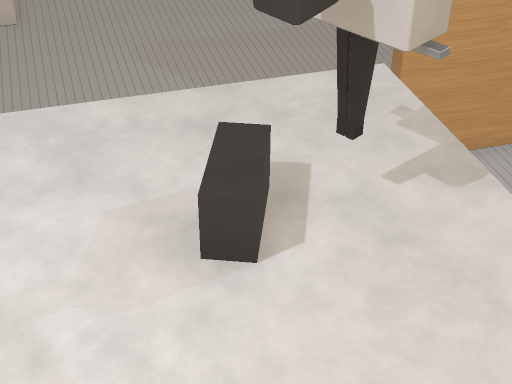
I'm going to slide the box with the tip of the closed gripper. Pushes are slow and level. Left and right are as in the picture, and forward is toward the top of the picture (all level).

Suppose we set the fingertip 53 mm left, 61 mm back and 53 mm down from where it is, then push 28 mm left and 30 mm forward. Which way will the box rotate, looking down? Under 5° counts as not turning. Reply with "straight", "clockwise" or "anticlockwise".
clockwise
